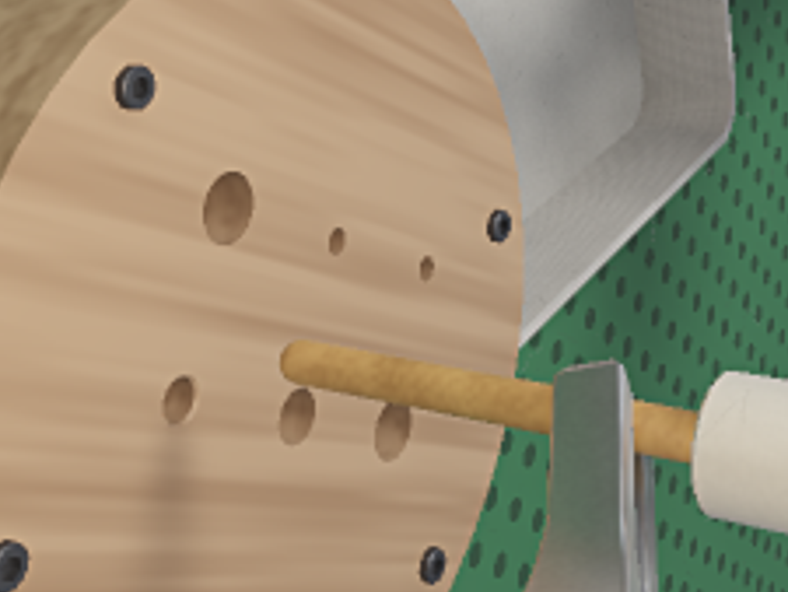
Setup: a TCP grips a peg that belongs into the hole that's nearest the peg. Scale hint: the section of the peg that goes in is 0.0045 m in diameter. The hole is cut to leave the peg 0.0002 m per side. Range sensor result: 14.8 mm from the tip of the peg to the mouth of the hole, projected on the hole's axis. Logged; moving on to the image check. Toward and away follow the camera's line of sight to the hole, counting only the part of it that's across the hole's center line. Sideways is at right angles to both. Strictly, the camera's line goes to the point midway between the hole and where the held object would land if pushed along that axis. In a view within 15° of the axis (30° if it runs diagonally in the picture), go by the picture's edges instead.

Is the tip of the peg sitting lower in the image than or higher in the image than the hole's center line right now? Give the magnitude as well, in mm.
Higher, 6.3 mm
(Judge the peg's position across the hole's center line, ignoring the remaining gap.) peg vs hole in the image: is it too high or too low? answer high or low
high
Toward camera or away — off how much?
3.3 mm toward the camera.
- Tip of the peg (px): (284, 358)
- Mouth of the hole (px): (181, 401)
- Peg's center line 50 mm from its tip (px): (730, 444)
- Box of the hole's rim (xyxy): [165, 377, 197, 424]
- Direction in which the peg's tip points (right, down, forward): [-0.88, -0.03, 0.48]
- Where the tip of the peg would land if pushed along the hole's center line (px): (177, 338)
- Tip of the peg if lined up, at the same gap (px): (288, 424)
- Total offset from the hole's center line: 7.1 mm
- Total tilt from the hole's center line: 0°
